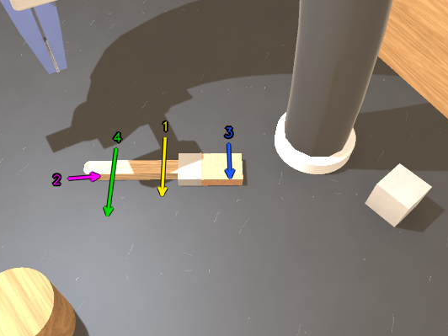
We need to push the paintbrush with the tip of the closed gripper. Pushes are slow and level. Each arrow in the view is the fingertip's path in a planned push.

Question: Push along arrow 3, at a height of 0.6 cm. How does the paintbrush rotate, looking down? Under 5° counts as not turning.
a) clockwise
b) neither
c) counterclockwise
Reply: a
